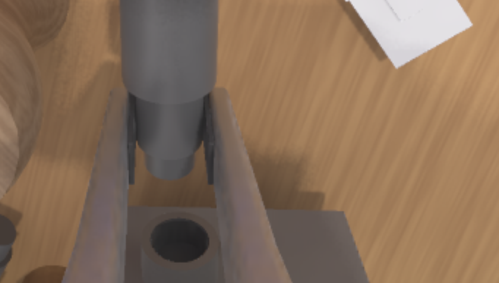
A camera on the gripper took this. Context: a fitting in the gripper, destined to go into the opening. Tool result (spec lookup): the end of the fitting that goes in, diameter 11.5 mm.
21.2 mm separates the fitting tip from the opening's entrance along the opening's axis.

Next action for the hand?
Tilt the fitting's tail end 3° to the far side, pivoting on its tip. Shift the fitting 2.3 mm right. Then push it straight in.
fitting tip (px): (169,162)
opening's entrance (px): (179,239)
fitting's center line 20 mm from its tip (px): (169,87)
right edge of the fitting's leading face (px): (193,163)
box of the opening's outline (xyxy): [151, 219, 207, 261]
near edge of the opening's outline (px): (179,261)
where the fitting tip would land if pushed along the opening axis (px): (169,239)
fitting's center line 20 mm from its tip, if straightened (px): (168,83)
